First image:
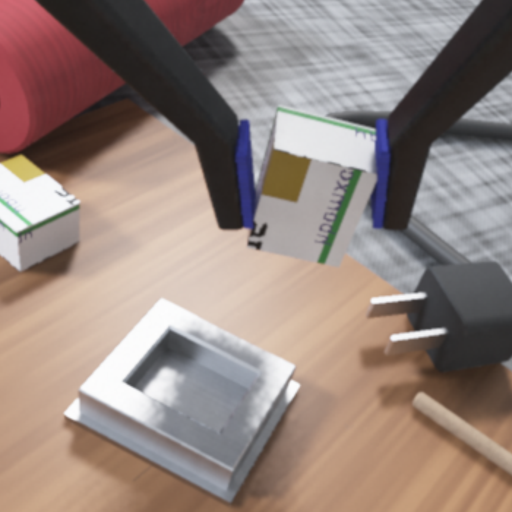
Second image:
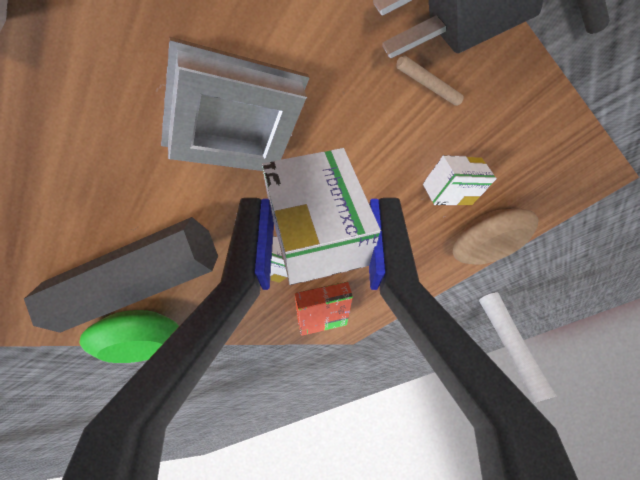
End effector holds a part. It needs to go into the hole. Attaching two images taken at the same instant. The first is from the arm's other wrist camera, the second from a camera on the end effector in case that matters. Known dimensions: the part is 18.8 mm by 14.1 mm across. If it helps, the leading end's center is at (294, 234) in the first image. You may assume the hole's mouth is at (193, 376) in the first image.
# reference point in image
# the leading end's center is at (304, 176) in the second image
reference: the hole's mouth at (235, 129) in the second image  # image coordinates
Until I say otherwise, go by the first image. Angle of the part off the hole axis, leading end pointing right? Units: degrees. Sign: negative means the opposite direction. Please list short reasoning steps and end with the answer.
Leading end at (294, 234)
20 mm back along its center line: (321, 154)
If it were straight, that would be at (318, 153)
The difference has a component of 3.7 px right
At about 5.48 px/mm, that's 3.7 / 5.48 = 0.7 mm
Its tail end leans asin(0.7 / 20) = 2° that way, so its leading end points left
So: -2
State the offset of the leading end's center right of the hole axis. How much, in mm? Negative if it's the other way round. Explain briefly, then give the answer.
Leading end at (294, 234), hole at (193, 376)
Gap along the axis ≈ 36.0 mm
Pushed straight in, it lands at (261, 345)
Its miss has a component of 58.1 px right
Scale that way ≈ 4.34 px/mm
Offset = 58.1 / 4.34 = 13.4 mm
So: +13.4
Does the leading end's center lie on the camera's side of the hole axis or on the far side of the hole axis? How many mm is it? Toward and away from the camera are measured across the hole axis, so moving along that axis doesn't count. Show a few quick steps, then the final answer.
The first image: leading end at (294, 234), hole at (193, 376)
The second image: leading end at (304, 176), hole at (235, 129)
Let g be the gap along the axis, d the offset away from the first image's camera, and s the offset to the right in the first image
s ≈ 13.4 mm
In the first image it looks 31.7 mm out along the axis: 0.6 g + 0.8 d - 0.06 s = 31.7
In the second image it looks 12.3 mm out along the axis: 0.62 g - 0.78 d + 0.04 s = 12.3
Solving: g = 36.1 mm, d = 13.6 mm
So: far side, 13.6 mm
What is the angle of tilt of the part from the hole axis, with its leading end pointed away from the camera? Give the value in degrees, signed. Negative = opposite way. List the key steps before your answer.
Leading end at (294, 234)
20 mm back along its center line: (321, 154)
If it were straight, that would be at (318, 153)
The difference has a component of 0.6 px towards the camera
At about 3.08 px/mm, that's 0.6 / 3.08 = 0.2 mm
Its tail end leans asin(0.2 / 20) = 1° that way, so its leading end points away from the camera
So: +1
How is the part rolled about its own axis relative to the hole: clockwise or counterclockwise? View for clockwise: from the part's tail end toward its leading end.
counterclockwise
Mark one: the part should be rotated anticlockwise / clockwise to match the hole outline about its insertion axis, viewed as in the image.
clockwise
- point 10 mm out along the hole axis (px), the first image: (199, 348)
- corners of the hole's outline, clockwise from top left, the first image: (170, 327), (258, 371), (219, 430), (124, 381)
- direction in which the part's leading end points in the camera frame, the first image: [-0.27, 0.65, 0.71]
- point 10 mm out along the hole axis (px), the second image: (239, 151)
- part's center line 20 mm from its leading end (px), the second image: (327, 245)
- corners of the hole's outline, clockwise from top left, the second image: (201, 96), (279, 112), (263, 157), (193, 146)
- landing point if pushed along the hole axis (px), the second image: (278, 89)
